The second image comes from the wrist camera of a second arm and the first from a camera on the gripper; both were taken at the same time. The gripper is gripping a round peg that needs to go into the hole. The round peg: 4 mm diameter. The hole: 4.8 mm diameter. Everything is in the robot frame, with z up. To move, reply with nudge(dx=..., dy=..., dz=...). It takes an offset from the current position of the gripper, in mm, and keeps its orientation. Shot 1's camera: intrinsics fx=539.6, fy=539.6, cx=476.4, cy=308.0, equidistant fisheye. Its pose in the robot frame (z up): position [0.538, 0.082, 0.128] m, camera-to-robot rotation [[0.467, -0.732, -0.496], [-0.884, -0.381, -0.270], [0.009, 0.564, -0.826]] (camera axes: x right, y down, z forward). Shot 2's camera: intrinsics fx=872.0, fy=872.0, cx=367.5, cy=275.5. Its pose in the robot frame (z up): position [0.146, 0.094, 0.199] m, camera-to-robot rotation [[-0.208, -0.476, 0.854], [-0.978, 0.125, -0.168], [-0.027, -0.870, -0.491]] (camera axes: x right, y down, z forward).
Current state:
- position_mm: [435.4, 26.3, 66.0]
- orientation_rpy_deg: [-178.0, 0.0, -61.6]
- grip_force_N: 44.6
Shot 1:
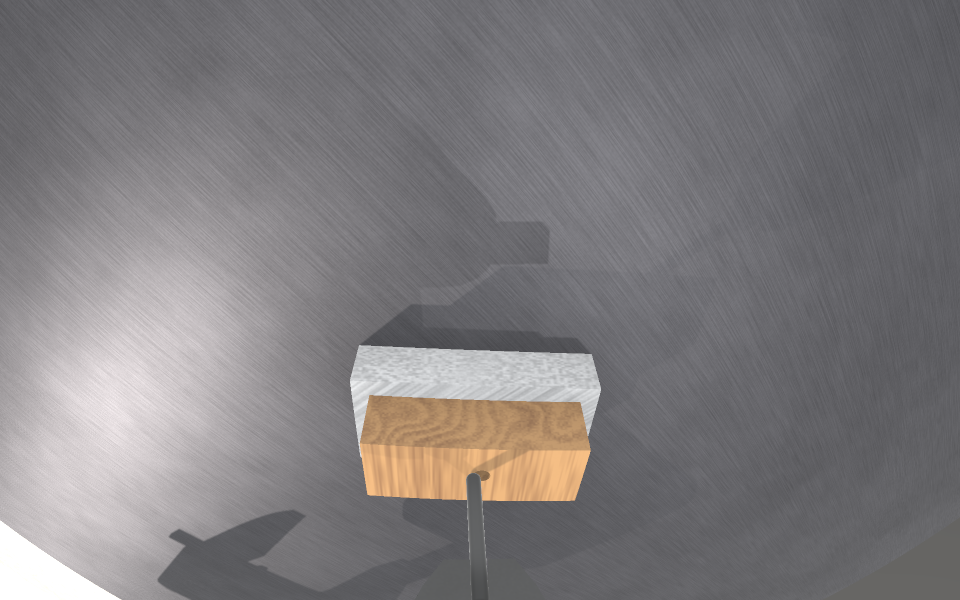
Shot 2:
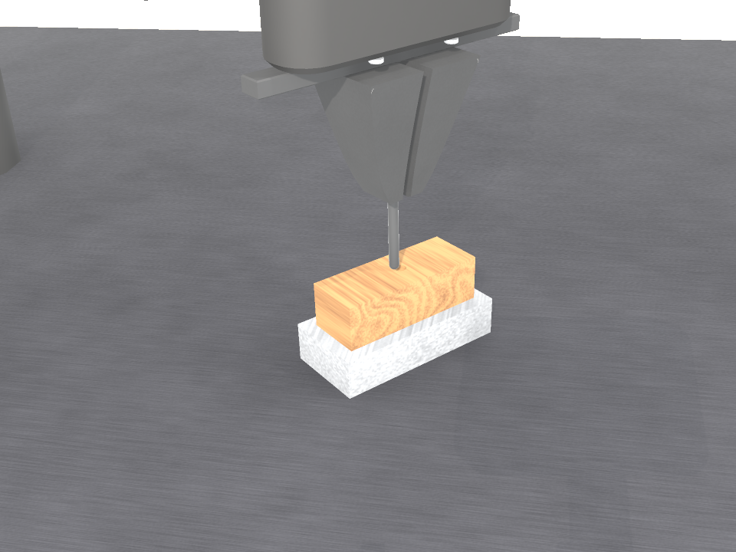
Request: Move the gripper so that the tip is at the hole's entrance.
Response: nudge(dx=0.4, dy=-2.5, dz=-0.2)

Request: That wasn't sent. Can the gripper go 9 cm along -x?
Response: nudge(dx=-90.0, dy=0.0, dz=0.0)
